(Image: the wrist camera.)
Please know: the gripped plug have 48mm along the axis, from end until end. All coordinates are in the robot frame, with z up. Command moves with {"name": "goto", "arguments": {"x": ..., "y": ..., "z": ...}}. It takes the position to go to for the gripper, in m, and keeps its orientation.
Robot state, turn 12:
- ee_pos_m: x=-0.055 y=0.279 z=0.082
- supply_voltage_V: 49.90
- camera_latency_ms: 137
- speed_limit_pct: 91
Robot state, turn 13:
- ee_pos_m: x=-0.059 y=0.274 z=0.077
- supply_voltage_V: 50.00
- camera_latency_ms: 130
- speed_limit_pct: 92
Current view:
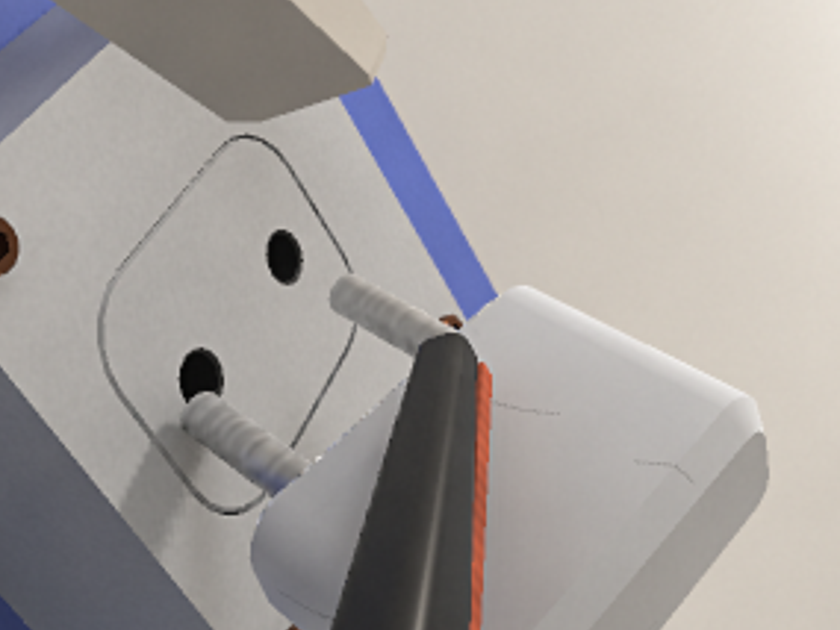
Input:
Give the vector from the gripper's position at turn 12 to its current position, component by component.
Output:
x=-0.004 y=-0.005 z=-0.005
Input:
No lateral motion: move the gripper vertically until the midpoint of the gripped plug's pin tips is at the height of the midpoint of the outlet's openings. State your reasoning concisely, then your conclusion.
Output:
Now at x=-0.059 y=0.274 z=0.077
Move by x=0.000 y=0.000 z=-0.005
x: -0.059 + 0.000 = -0.059
y: 0.274 + 0.000 = 0.274
z: 0.077 - 0.005 = 0.072
So: {"name": "goto", "arguments": {"x": -0.059, "y": 0.274, "z": 0.072}}
